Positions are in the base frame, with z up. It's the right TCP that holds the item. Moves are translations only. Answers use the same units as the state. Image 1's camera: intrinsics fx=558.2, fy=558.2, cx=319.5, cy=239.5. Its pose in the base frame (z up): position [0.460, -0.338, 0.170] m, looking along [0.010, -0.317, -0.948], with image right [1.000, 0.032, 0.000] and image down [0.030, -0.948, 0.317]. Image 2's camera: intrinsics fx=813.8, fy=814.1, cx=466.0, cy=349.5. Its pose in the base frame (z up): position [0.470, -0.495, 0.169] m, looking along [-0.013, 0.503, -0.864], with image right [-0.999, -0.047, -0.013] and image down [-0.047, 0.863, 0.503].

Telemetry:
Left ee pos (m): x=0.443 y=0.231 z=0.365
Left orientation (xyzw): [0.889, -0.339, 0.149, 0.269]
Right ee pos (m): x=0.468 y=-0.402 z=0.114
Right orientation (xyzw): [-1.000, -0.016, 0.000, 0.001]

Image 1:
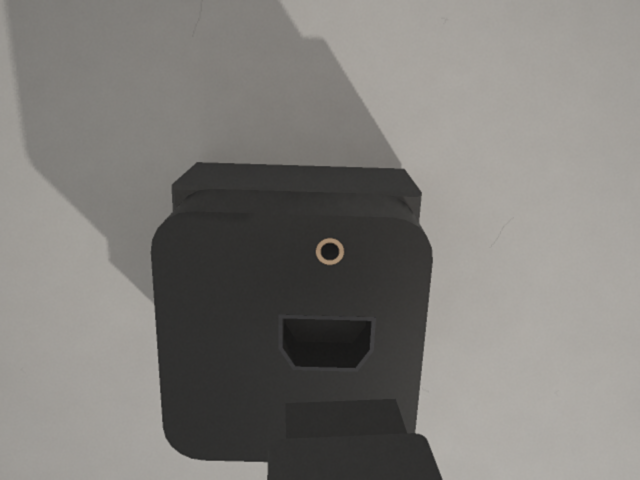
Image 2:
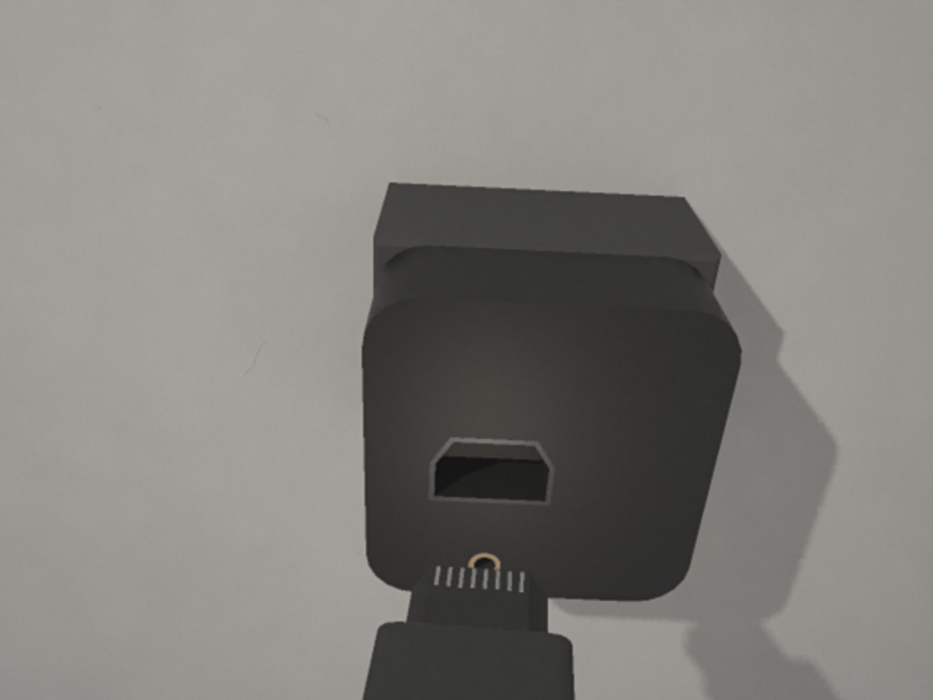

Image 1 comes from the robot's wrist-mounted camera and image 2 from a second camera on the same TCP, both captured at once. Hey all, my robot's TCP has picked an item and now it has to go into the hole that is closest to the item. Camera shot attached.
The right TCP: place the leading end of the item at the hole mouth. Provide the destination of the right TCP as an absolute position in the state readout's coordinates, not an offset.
x=0.466 y=-0.401 z=0.084

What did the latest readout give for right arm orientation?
[-1.000, -0.016, 0.000, 0.001]

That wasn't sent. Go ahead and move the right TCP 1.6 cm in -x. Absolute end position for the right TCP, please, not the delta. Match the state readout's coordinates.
x=0.452 y=-0.402 z=0.114
